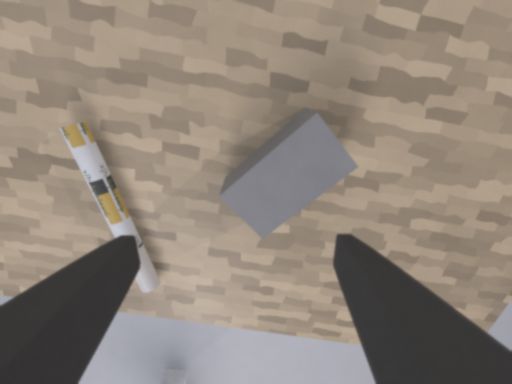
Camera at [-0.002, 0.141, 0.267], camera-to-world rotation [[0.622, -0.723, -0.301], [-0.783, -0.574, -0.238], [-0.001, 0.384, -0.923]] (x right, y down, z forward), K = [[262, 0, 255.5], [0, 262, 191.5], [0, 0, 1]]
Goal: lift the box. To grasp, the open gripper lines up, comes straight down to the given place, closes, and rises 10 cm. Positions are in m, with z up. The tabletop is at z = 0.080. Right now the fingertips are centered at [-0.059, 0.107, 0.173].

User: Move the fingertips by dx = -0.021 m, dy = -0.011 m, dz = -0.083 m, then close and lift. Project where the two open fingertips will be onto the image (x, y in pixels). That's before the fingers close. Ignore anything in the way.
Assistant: [183, 211] and [294, 210]

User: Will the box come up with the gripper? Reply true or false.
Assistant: false
